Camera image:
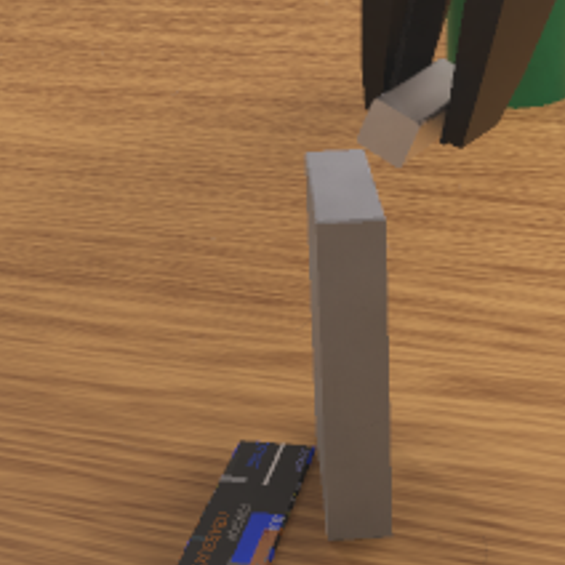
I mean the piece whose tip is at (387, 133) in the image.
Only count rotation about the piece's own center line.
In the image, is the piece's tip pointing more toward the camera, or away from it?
toward
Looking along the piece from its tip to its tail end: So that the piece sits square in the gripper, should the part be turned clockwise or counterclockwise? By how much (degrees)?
counterclockwise, 12°
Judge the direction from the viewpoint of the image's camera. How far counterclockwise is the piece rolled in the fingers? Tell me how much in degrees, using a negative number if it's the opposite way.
-12
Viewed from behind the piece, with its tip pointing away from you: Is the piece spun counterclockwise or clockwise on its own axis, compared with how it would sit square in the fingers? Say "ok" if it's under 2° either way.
counterclockwise
